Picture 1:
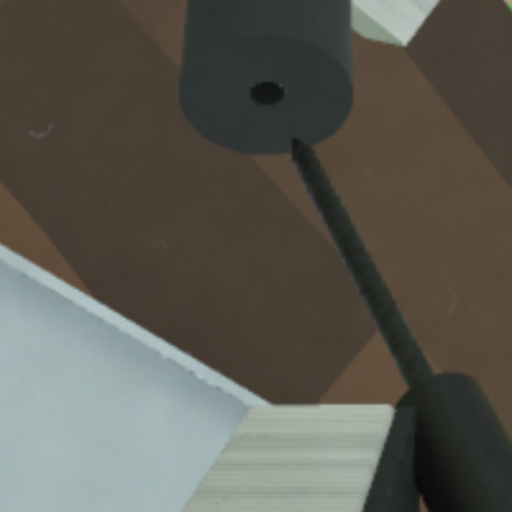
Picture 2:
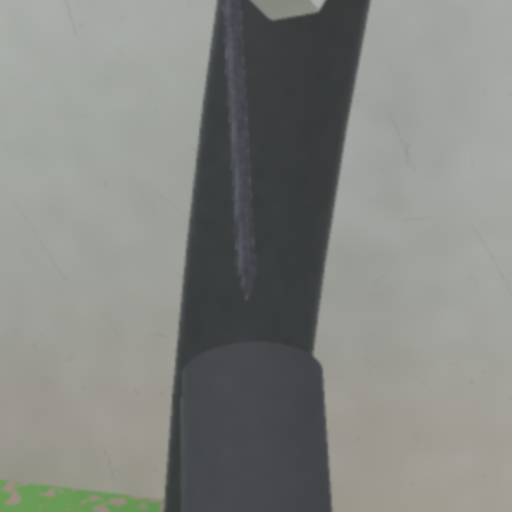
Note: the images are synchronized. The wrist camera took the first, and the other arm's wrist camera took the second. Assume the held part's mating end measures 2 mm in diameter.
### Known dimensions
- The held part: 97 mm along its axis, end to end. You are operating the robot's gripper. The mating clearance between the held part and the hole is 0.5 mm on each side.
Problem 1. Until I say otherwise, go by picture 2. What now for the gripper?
Tilt the held part's back end 21° away from the camera, pivoting on its tip. Move the held part 3.4 mm away from the camera. Then guide it straight in.
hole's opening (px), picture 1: [267, 96]
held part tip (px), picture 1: [294, 138]
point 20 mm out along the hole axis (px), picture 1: [261, 272]
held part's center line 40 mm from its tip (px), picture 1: [449, 435]
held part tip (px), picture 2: [247, 300]
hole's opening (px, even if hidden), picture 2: [252, 376]
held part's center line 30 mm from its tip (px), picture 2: [233, 34]
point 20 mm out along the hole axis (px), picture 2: [248, 221]
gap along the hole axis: 7.4 mm
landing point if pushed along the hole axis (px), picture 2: [249, 361]
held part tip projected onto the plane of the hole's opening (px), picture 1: [295, 77]
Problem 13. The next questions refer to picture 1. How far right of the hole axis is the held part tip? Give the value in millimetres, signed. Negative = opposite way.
2.4
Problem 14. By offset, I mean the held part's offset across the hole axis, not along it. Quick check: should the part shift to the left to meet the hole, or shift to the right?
It should shift to the left.
